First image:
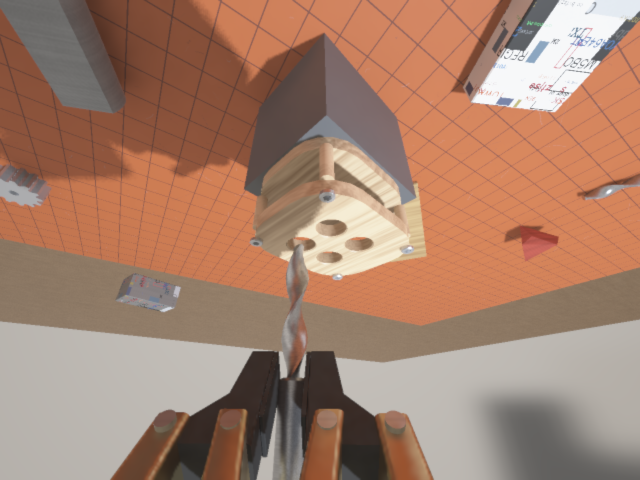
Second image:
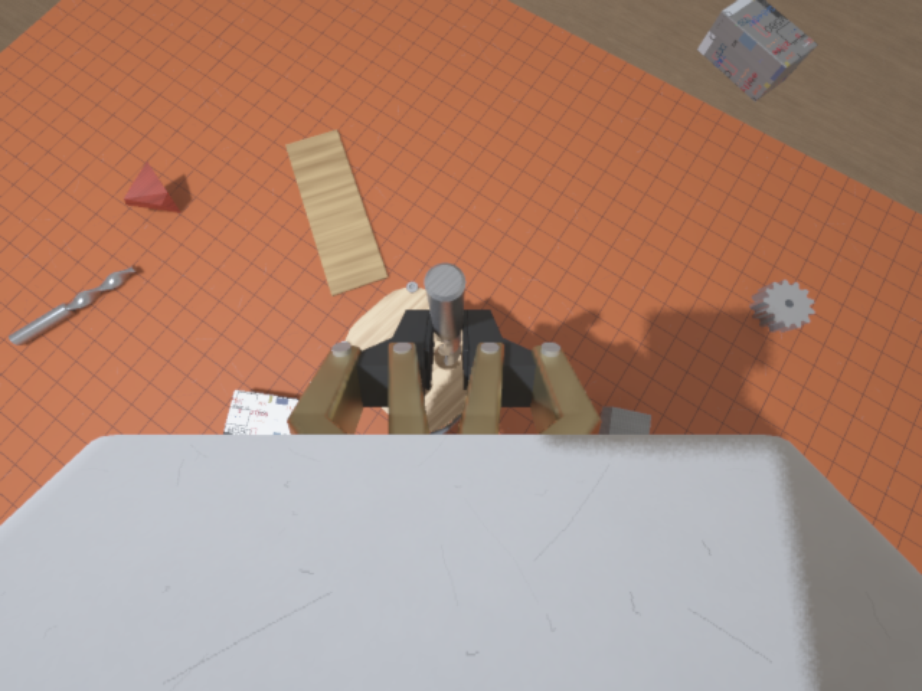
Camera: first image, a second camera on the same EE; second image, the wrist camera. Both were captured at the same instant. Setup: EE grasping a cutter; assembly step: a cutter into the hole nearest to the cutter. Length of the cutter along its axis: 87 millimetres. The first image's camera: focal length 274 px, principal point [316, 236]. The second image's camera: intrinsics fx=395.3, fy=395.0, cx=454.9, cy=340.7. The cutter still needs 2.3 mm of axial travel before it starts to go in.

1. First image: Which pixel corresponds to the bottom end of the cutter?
[298, 249]
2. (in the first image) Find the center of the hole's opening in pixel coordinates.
[301, 245]
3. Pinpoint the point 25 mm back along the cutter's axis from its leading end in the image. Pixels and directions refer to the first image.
[296, 308]
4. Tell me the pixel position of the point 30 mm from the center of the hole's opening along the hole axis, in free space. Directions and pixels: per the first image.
[298, 316]
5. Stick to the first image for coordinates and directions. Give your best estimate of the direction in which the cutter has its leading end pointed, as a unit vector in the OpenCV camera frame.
[0.00, -0.85, 0.53]
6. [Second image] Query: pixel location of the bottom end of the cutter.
[450, 355]
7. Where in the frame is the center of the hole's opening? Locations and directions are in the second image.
[447, 355]
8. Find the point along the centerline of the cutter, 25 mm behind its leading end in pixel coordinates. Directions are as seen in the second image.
[449, 343]
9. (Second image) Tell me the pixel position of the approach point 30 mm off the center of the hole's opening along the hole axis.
[446, 340]
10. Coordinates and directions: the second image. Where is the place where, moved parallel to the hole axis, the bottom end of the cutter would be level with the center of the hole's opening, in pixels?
[450, 356]
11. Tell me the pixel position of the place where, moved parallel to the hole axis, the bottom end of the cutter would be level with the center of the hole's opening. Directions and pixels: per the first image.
[298, 244]
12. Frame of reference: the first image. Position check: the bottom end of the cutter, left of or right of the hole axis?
left
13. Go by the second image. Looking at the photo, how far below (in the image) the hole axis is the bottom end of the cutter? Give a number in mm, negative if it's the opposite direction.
0.4
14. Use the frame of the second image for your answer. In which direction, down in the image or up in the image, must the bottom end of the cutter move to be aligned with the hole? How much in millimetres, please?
0.4 mm up
